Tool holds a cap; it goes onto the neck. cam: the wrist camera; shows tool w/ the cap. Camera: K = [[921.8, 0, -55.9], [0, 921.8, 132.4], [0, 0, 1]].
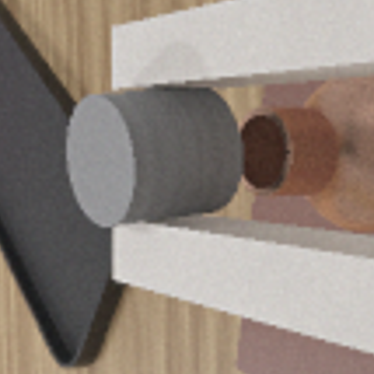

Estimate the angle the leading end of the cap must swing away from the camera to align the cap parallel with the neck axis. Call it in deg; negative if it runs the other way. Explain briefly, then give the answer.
If it were straight, the cap would be seen about 55° from end-on
It's seen about 54° from end-on
Its back end leans 55 - 54 = 1° closer to the camera, so its leading end points farther from the camera
Answer: -1
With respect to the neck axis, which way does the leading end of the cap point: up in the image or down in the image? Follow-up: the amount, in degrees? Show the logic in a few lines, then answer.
Leading end at (203, 149)
10 mm back along its center line: (150, 155)
If it were straight, that would be at (149, 149)
The difference has a component of 5.5 px down in the image
At about 6.29 px/mm, that's 5.5 / 6.29 = 0.9 mm
Its back end leans asin(0.9 / 10) = 5° that way, so its leading end points up in the image
Answer: 5 degrees up
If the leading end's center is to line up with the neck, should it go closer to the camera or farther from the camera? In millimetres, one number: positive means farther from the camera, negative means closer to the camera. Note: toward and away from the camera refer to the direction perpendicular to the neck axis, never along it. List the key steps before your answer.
Leading end at (203, 149), neck at (259, 151)
Gap along the axis ≈ 8.1 mm
Pushed straight on, it lands at (245, 148)
Its miss has a component of 14.5 px farther from the camera
Scale that way ≈ 3.94 px/mm
Offset = 14.5 / 3.94 = 3.7 mm
Answer: -3.7
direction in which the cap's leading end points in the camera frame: [0.94, -0.09, 0.34]
